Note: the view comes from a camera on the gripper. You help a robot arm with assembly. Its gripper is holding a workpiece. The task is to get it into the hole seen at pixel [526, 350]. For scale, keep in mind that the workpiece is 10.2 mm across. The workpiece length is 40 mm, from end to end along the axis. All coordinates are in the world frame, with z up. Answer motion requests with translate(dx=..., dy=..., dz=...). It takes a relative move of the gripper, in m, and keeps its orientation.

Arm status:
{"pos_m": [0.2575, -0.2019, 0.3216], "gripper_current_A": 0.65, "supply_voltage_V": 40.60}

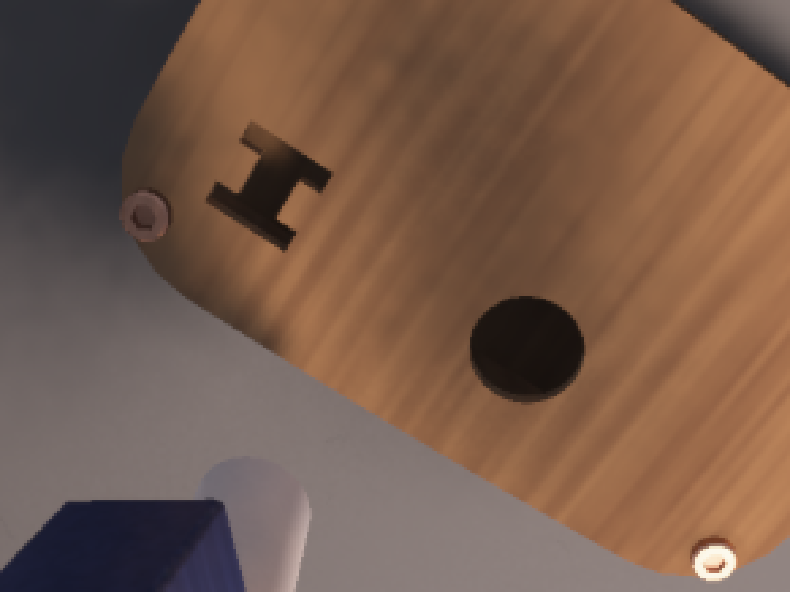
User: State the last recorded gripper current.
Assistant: 0.65 A
